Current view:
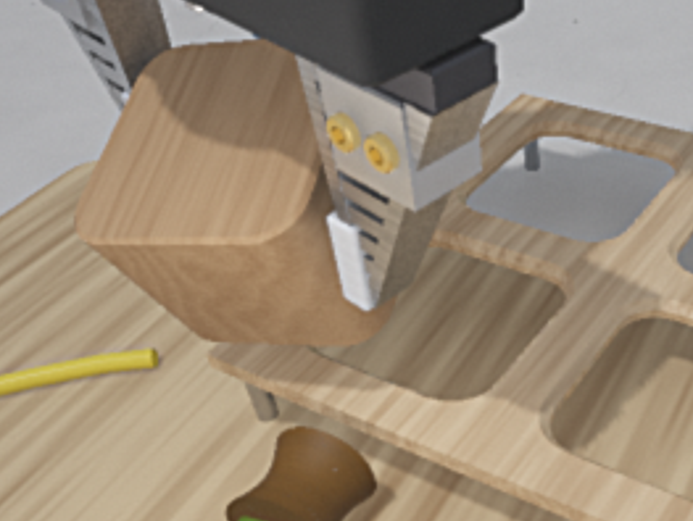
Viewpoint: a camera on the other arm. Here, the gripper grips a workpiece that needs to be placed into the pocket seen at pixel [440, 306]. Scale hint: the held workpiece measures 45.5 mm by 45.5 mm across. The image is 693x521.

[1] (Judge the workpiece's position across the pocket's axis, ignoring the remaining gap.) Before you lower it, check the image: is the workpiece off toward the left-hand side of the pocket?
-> Yes
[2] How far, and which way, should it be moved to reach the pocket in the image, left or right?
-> 23.8 mm right
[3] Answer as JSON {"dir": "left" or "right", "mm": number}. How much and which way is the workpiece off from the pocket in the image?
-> {"dir": "left", "mm": 23.8}
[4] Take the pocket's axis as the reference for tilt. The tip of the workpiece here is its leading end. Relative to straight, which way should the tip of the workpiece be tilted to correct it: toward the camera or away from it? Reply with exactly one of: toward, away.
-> toward
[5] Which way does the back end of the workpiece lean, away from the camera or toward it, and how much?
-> Toward the camera, 15 degrees.
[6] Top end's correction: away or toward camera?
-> away
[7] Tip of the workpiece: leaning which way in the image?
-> Right
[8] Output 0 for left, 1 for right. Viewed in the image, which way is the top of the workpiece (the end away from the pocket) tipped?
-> 0
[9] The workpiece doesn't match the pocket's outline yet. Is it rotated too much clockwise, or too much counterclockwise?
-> It's rotated too much counterclockwise.
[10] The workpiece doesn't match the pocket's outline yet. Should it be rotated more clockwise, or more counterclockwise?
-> It should be rotated more clockwise.
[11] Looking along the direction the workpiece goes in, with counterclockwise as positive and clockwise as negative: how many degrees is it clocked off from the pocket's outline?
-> 17°
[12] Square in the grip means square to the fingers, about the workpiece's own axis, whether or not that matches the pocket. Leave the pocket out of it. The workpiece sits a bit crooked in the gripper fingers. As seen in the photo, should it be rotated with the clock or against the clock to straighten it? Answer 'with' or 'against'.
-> with
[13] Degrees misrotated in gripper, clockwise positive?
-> -29°
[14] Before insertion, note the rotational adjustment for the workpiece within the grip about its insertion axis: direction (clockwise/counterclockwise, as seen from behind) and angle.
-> Clockwise, 29°
